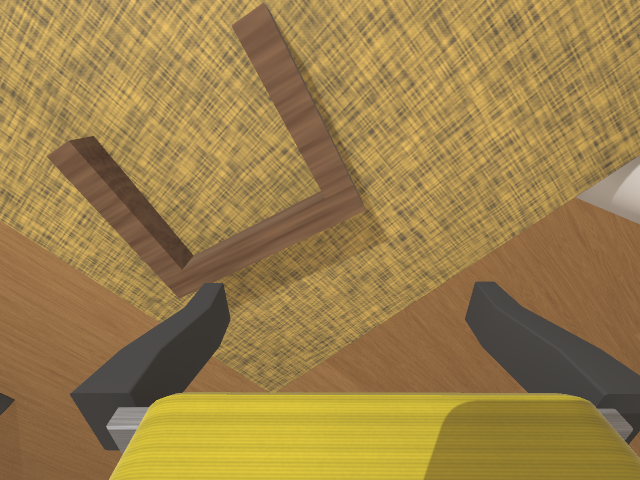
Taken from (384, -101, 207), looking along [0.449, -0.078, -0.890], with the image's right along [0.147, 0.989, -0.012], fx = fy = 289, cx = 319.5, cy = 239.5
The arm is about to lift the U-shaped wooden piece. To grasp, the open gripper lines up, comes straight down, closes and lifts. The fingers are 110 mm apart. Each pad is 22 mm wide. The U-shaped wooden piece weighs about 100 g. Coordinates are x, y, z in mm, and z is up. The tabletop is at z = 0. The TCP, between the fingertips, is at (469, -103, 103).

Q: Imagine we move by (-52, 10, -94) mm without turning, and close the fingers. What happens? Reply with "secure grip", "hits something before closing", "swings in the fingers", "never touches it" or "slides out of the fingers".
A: secure grip
